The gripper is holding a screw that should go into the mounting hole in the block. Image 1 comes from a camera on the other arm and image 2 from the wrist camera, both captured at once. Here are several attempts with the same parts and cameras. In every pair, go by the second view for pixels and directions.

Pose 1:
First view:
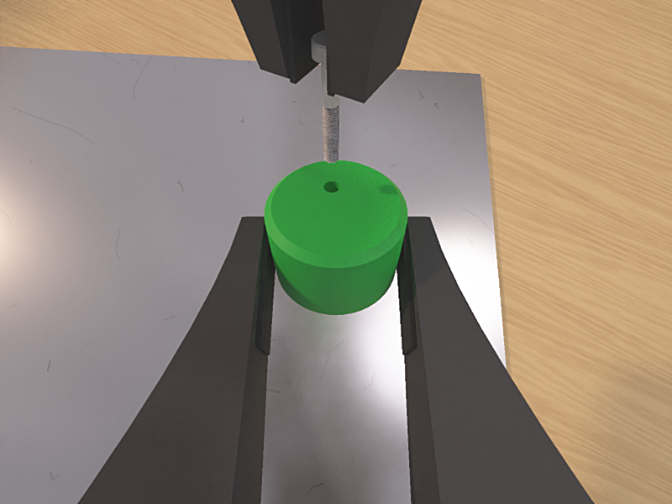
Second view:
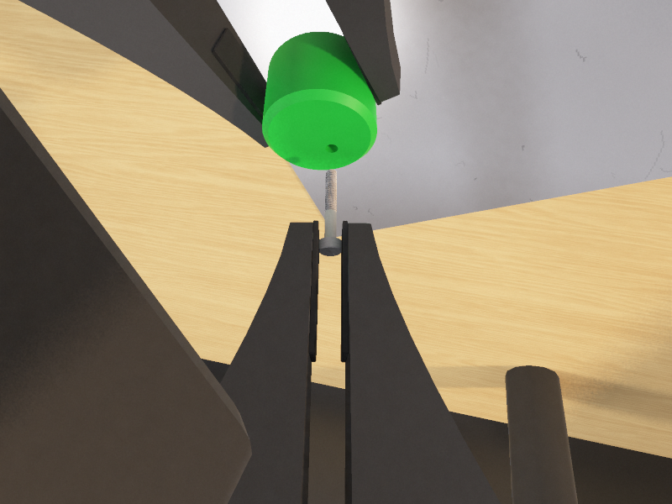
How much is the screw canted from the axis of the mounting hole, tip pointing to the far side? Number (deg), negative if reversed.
0
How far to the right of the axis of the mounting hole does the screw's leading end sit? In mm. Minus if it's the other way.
0.0
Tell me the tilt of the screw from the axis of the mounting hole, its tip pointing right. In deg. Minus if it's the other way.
0
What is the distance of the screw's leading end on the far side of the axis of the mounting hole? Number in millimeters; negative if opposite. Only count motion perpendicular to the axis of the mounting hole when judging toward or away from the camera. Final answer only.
0.0
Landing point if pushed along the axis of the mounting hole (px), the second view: [331, 148]
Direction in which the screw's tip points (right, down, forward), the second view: [0.01, -0.91, 0.41]

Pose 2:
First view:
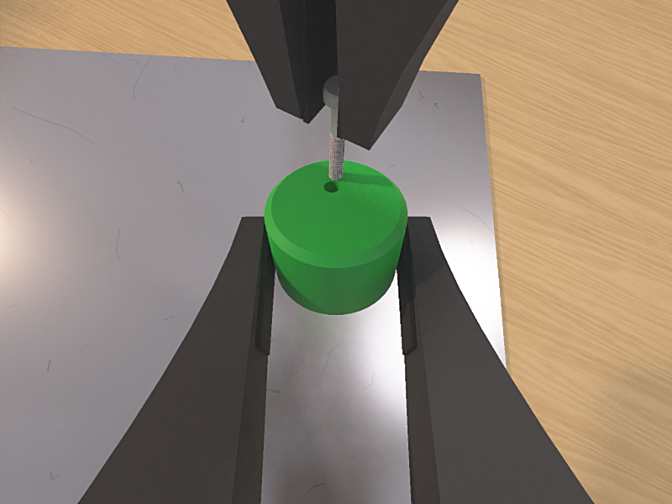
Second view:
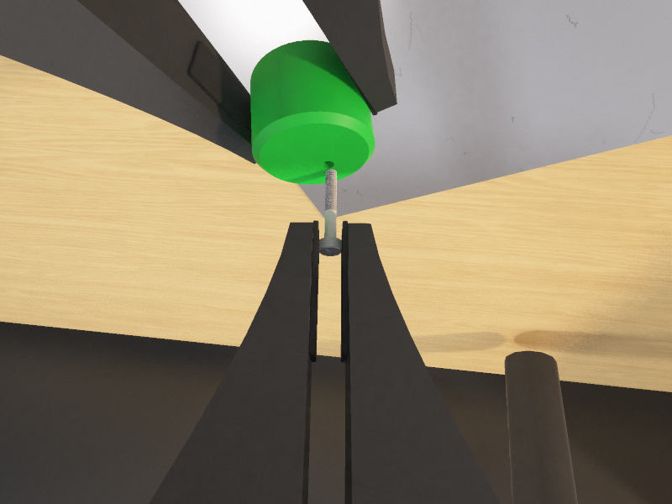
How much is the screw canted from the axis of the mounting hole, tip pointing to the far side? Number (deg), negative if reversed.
6
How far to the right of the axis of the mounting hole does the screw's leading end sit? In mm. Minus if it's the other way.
0.8
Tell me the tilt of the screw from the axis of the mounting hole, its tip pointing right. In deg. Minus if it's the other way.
5
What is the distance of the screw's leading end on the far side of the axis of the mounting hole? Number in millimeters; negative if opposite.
3.3
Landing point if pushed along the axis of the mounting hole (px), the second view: [331, 171]
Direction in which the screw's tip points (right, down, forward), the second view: [0.01, -0.91, 0.41]

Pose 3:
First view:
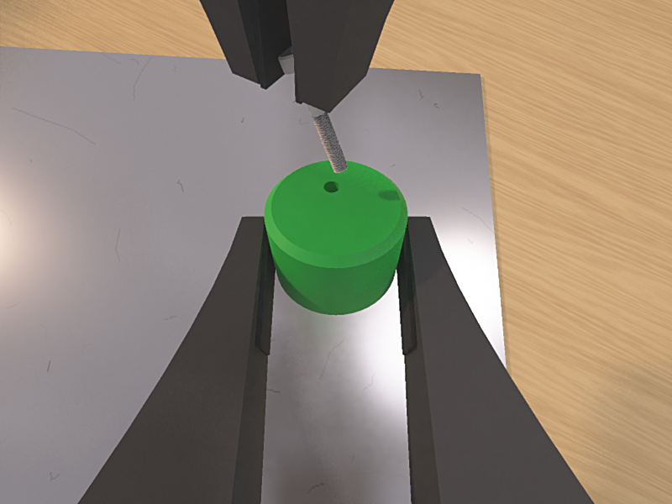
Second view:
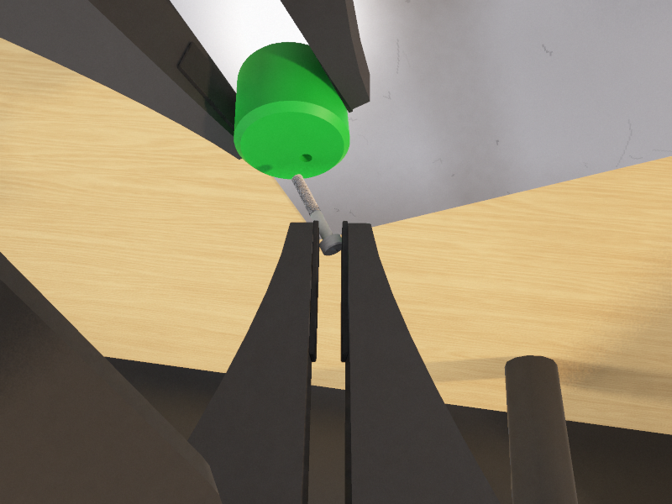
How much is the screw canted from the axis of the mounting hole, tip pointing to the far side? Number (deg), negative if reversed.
2
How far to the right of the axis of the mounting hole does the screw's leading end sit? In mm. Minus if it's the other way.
-2.6
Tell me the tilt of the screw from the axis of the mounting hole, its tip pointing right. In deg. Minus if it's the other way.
-22
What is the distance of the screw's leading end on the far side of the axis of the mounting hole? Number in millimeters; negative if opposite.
-0.6
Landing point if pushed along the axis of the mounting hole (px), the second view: [296, 156]
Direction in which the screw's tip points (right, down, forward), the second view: [-0.43, -0.82, 0.37]
